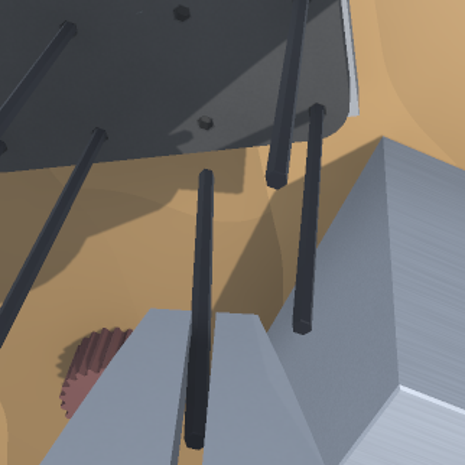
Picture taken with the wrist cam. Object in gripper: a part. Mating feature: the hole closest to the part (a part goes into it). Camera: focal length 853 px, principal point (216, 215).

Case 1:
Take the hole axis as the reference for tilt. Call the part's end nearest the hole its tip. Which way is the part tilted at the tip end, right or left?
Left
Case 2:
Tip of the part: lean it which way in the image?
Right
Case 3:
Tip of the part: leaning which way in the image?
Left
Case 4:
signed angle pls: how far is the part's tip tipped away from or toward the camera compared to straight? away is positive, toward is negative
+7°
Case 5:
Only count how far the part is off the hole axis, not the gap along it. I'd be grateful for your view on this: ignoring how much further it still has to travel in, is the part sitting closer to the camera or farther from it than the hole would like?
closer
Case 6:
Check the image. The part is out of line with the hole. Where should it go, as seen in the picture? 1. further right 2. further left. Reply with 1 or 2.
2
